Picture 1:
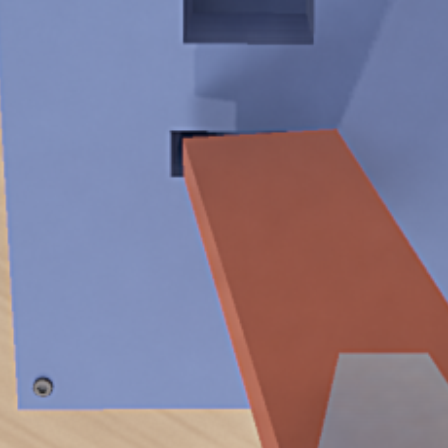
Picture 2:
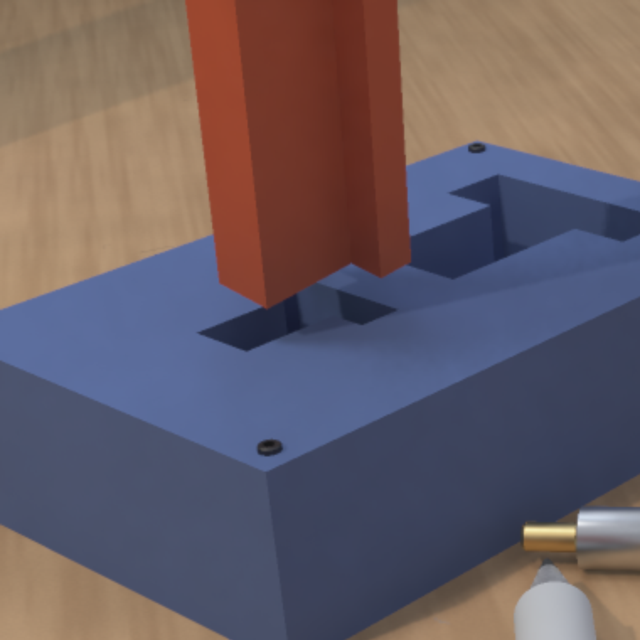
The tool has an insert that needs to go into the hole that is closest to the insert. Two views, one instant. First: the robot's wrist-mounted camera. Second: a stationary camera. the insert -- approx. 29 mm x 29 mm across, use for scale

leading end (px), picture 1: (260, 204)
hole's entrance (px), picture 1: (248, 205)
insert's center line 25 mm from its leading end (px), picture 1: (285, 263)
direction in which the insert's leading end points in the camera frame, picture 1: [-0.21, -0.39, 0.90]
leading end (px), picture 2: (301, 265)
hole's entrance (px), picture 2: (284, 316)
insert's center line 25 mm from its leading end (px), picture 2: (291, 148)
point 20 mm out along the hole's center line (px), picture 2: (273, 217)
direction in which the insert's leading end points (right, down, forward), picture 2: [-0.04, 0.81, 0.59]
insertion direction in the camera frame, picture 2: [0.02, 0.90, 0.43]
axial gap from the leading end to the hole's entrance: 10.0 mm
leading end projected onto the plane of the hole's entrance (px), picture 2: (307, 313)
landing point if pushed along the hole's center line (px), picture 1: (260, 188)

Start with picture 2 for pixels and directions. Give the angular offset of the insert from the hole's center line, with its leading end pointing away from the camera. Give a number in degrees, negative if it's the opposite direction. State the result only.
11

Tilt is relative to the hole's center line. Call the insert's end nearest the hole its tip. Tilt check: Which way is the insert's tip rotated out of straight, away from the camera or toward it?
The tip is rotated 11° away from the camera.

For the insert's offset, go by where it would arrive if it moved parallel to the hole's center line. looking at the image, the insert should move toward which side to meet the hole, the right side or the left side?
the left side

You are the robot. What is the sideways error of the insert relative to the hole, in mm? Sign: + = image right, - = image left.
+4.2 mm

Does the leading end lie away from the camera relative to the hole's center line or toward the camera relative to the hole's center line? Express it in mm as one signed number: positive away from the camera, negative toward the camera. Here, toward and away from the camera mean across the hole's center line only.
0.2

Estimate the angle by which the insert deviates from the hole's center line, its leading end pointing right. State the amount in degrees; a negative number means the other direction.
-1

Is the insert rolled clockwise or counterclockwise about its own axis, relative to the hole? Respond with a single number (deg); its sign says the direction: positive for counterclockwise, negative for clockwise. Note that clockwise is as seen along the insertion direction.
1

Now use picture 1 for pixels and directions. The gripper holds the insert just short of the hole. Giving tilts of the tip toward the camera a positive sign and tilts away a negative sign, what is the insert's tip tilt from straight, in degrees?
+6°

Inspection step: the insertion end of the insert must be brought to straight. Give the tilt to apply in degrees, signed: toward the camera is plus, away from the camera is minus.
-6°
